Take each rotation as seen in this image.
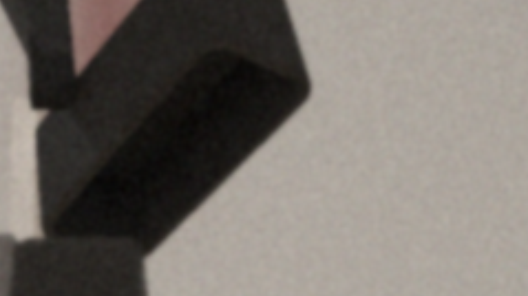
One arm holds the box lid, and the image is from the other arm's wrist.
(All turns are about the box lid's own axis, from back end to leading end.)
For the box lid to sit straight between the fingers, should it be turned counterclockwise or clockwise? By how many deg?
counterclockwise, 25 degrees
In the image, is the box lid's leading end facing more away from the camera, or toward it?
toward
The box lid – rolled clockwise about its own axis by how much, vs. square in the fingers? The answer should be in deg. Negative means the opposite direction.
25
